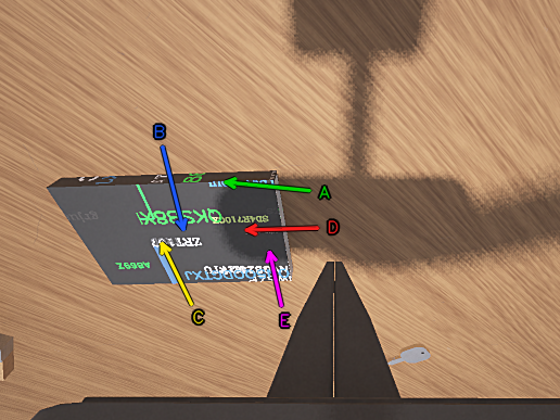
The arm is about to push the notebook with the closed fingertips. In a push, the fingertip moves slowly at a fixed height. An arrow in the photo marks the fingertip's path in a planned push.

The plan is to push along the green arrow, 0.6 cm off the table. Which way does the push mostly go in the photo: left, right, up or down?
left

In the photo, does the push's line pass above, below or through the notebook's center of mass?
Above it

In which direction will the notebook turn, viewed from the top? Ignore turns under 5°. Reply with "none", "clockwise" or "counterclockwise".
counterclockwise
